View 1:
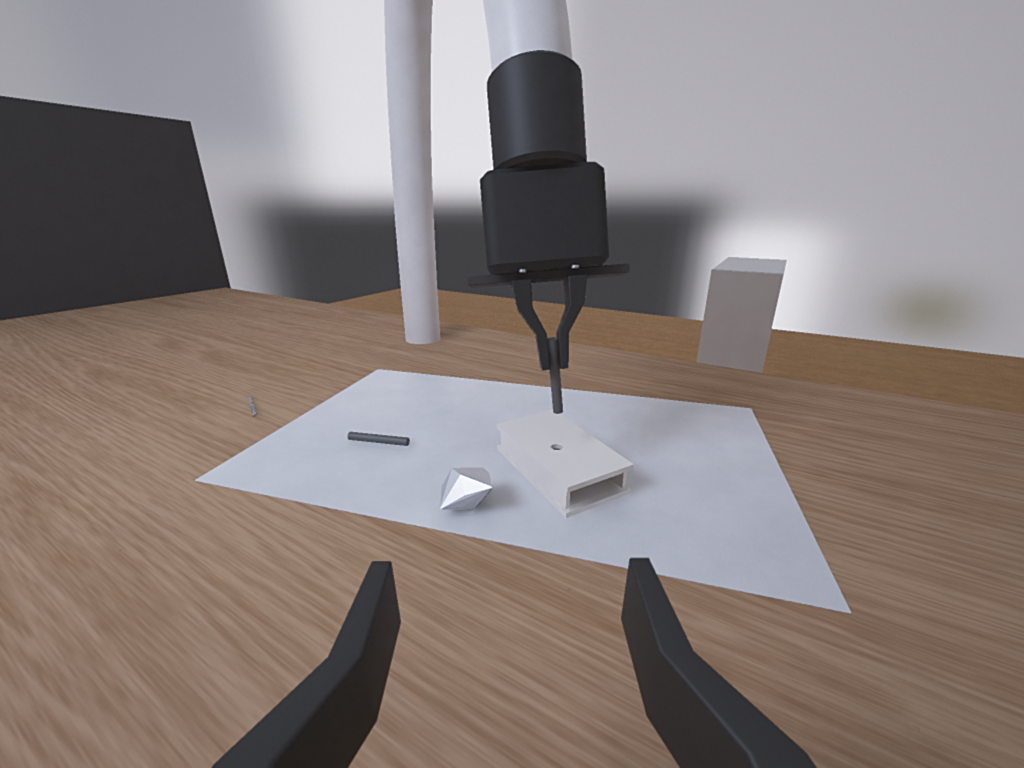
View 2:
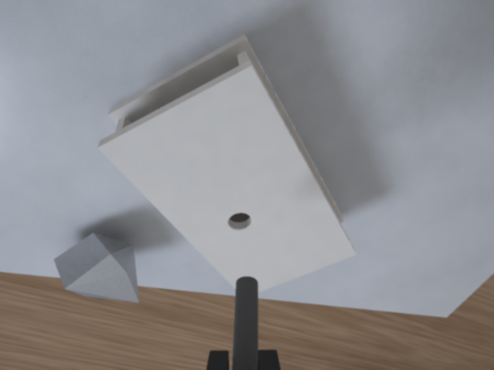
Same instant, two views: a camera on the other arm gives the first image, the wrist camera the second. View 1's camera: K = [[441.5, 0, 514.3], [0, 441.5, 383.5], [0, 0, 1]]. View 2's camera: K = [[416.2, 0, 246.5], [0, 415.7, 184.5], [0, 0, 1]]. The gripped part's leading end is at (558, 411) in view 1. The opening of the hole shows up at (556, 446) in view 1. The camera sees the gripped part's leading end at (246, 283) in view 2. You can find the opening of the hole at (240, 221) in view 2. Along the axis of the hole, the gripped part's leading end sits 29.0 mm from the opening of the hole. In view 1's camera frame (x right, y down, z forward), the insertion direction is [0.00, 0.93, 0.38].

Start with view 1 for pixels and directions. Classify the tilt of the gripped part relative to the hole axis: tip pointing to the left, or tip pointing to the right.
Right

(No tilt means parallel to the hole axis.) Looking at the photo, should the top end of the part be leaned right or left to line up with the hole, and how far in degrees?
Right, 6.1°

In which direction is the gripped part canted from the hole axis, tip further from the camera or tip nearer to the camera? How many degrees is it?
Further, 0.8°

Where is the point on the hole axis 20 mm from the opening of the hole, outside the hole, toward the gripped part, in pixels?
(557, 422)

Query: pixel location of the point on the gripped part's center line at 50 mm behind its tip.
(552, 345)

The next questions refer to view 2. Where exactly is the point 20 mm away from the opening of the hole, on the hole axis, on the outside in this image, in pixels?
(244, 262)

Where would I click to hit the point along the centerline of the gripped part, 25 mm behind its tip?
(245, 354)

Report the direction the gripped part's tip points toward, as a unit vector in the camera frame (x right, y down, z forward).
[0.02, -0.65, 0.76]

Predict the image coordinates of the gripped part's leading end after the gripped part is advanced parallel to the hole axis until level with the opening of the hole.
(240, 221)

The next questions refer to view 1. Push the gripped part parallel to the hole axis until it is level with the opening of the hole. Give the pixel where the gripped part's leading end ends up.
(556, 446)
